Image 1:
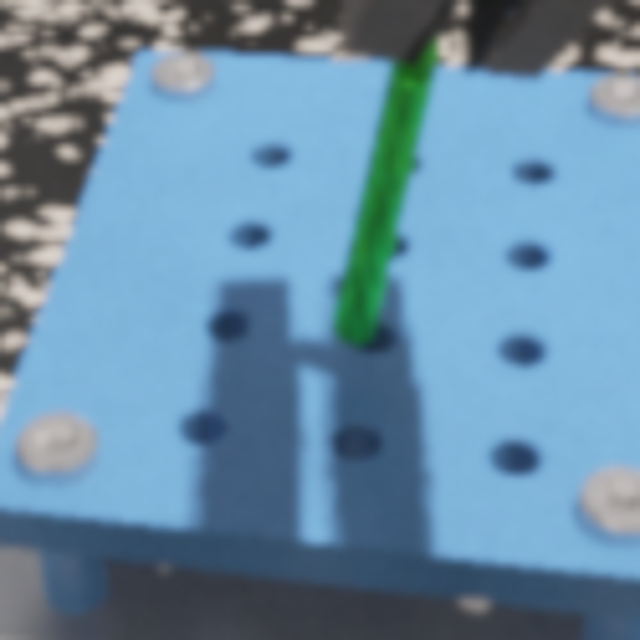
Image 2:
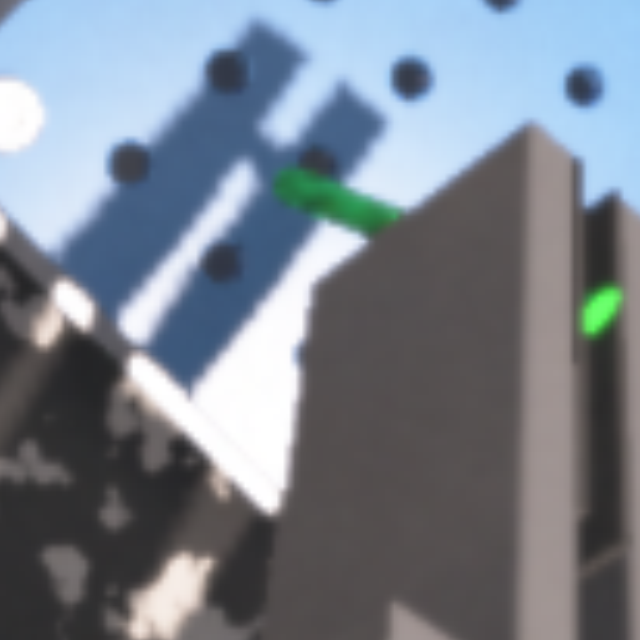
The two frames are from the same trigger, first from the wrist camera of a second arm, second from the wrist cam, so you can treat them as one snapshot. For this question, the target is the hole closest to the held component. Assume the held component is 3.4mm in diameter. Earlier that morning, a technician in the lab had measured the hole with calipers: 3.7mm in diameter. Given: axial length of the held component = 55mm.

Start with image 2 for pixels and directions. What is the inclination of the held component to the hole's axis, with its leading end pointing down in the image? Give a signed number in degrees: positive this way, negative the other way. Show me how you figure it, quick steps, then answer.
Leading end at (290, 185)
50 mm back along its center line: (565, 297)
If it were straight, that would be at (453, 195)
The difference has a component of 104.6 px down in the image
At about 15.74 px/mm, that's 104.6 / 15.74 = 6.6 mm
Its rear end leans asin(6.6 / 50) = 8° that way, so its leading end points up in the image
Final answer: -8

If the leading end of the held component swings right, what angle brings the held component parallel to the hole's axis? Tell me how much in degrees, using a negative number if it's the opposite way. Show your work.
Leading end at (290, 185)
50 mm back along its center line: (565, 297)
If it were straight, that would be at (453, 195)
The difference has a component of 117.1 px right
At about 14.87 px/mm, that's 117.1 / 14.87 = 7.9 mm
Its rear end leans asin(7.9 / 50) = 9° that way, so its leading end points left
Final answer: 9

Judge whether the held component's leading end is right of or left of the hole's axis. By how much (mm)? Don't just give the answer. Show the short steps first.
Leading end at (290, 185), hole at (319, 169)
Gap along the axis ≈ 2.9 mm
Pushed straight in, it lands at (283, 185)
Its miss has a component of 35.6 px left
Scale that way ≈ 11.32 px/mm
Offset = 35.6 / 11.32 = 3.1 mm
Final answer: 3.1 mm left
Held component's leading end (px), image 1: (351, 333)
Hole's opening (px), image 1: (372, 336)
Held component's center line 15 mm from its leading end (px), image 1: (387, 177)
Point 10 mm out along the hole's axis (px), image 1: (368, 234)
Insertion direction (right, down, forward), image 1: [0.09, 0.88, 0.46]
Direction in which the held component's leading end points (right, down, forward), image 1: [-0.12, 0.87, 0.48]
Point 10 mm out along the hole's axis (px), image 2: (345, 169)
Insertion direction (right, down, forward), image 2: [-0.33, -0.06, 0.94]
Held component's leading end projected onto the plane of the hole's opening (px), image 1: (352, 362)

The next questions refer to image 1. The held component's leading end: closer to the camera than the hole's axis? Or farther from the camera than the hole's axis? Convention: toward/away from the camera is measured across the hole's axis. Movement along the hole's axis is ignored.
Closer

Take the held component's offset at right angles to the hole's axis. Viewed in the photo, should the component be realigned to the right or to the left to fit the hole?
Right

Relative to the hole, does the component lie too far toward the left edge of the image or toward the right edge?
It lies too far toward the left edge.
